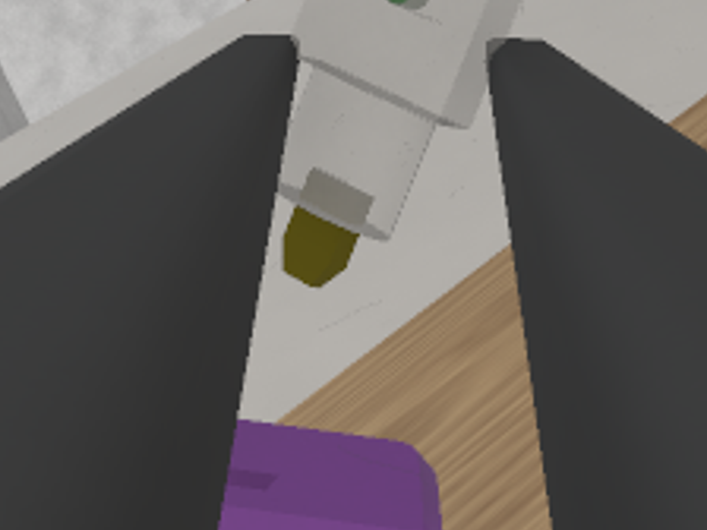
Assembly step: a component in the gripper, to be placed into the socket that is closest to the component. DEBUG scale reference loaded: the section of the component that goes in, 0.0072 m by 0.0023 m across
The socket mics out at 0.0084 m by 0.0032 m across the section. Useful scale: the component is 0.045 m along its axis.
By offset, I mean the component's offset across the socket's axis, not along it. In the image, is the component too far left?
No
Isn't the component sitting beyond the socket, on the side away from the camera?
Yes
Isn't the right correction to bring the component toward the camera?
Yes
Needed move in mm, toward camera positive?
5 mm
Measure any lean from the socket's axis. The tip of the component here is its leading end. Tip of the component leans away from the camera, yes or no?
No
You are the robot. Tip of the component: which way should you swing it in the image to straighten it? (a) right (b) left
a
